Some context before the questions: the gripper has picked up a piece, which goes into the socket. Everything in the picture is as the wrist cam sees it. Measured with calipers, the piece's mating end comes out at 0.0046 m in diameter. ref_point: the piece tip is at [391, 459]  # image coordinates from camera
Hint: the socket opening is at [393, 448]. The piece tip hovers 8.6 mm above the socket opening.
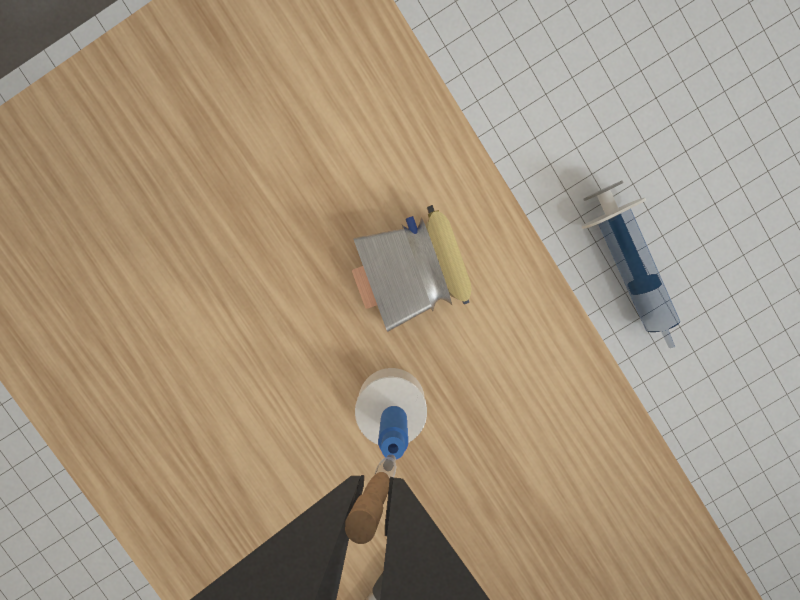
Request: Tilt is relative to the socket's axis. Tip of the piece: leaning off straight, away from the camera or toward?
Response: Away
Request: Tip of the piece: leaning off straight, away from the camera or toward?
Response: Away
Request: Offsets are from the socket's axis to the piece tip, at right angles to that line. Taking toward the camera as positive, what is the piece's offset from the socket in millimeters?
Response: -1 mm
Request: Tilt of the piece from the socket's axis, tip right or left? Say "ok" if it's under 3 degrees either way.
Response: right
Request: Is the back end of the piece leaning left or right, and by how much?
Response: Left, 7°
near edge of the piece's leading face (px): [391, 454]
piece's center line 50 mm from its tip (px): [370, 504]
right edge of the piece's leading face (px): [395, 459]
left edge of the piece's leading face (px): [386, 458]
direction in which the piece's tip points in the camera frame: [0.12, 0.10, 0.99]
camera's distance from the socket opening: 20.3 cm
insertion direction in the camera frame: [0.00, -0.07, 1.00]
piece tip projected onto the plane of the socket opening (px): [391, 450]
